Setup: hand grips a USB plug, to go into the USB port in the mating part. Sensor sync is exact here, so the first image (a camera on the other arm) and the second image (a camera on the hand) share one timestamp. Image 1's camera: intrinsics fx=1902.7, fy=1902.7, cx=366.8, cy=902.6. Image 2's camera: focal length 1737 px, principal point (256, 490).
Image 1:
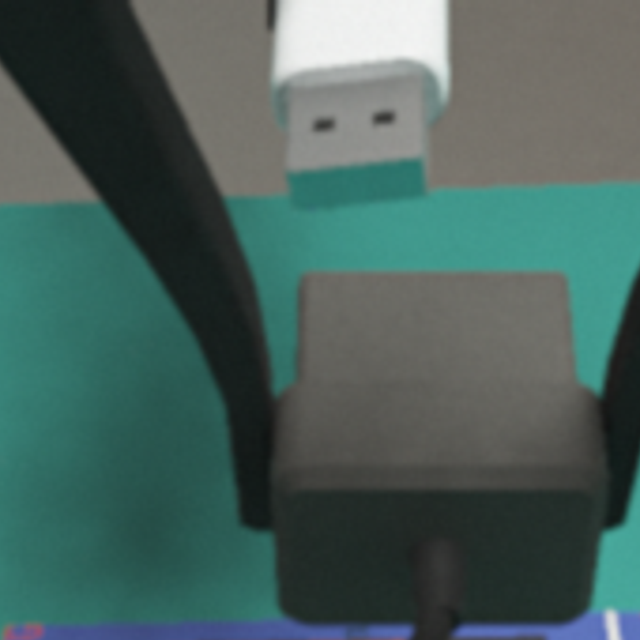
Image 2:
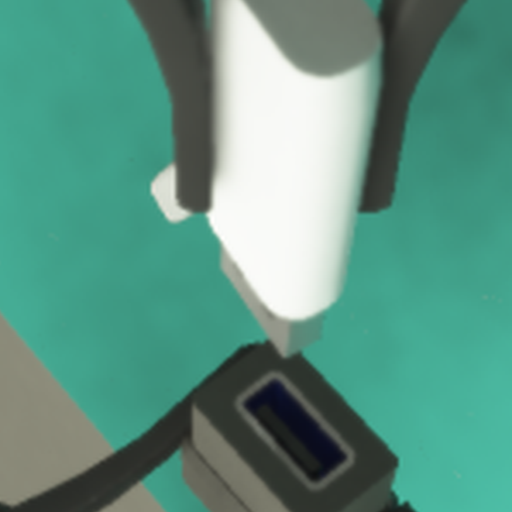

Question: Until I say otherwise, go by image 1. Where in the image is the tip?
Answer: (356, 184)

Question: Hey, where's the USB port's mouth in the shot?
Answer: (431, 341)

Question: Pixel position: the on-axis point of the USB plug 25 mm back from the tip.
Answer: (361, 18)

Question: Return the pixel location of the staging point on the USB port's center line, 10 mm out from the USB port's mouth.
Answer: (429, 260)

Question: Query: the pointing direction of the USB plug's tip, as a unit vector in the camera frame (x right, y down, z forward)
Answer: [-0.01, 0.83, -0.55]

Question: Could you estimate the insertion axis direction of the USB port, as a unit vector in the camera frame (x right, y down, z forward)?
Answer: [0.00, 0.83, -0.56]

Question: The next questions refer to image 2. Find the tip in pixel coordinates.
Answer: (271, 302)

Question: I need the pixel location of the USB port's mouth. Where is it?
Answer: (294, 430)

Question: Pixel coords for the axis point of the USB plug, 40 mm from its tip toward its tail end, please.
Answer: (290, 80)

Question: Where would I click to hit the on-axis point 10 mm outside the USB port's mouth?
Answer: (299, 394)

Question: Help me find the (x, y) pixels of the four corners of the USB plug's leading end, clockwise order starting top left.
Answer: (220, 267), (258, 246), (322, 338), (284, 360)

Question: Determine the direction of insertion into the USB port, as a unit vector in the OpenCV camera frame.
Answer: [-0.02, 0.35, 0.94]

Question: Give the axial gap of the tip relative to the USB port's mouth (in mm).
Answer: 21.3 mm

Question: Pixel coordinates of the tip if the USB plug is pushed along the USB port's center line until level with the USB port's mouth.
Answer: (265, 387)

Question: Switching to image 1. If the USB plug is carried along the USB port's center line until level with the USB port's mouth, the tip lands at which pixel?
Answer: (356, 349)

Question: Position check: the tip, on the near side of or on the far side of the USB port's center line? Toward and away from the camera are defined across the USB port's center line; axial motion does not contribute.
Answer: Far side

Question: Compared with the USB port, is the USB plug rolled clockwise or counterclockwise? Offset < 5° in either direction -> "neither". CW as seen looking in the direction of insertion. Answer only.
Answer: Clockwise

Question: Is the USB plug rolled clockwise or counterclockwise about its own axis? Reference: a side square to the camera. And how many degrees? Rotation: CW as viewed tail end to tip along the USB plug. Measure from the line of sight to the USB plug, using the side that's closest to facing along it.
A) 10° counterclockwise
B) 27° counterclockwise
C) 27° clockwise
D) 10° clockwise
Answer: D

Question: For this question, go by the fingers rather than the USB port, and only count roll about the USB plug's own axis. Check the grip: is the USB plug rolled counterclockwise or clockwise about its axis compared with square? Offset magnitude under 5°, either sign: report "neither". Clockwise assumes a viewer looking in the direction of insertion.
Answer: Counterclockwise

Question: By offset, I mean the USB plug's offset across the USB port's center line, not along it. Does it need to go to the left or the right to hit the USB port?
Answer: right

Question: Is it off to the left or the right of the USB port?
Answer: left
